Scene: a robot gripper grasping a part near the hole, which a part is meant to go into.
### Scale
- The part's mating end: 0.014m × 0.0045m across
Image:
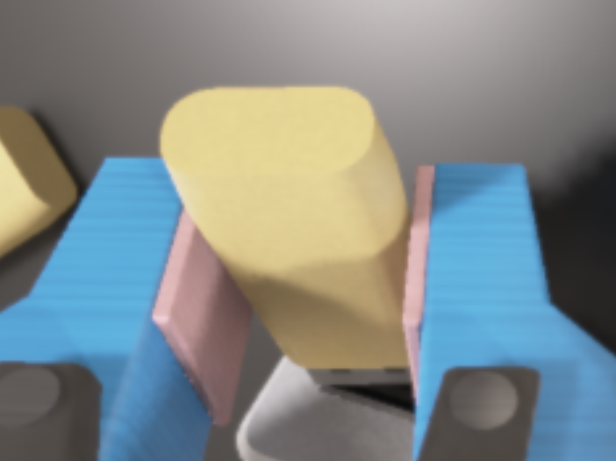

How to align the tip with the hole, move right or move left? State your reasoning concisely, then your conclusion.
Tip at [376, 367], hole at [393, 387]
Gap along the axis ≈ 3.5 mm
Pushed straight in, it lands at [379, 382]
Its miss has a component of 12.2 px left
Scale that way ≈ 8.31 px/mm
Offset = 12.2 / 8.31 = 1.5 mm
Final answer: right
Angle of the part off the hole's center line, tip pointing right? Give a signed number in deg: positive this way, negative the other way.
5
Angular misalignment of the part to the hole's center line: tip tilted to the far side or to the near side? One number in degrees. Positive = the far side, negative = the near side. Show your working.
If it were straight, the part would be seen about 34° from end-on
It's seen about 26° from end-on
Its rear end leans 34 - 26 = 8° to the near side, so its tip points to the far side
Final answer: 8
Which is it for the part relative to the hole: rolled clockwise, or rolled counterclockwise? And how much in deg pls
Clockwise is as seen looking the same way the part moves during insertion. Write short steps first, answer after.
Across its tip, its midline runs from [317, 367] to [435, 366]
Matched to the hole, that would run from [323, 349] to [430, 384]
So it's rolled about 20° counterclockwise
Final answer: 20° counterclockwise
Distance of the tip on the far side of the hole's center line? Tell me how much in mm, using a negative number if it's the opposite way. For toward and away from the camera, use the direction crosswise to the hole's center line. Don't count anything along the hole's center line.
1.1
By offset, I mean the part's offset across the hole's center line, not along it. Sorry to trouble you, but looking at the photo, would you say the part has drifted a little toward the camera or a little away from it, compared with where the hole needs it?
away
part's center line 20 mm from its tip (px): [338, 285]
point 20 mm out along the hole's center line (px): [373, 285]
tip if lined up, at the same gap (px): [390, 372]
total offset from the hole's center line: 1.8 mm
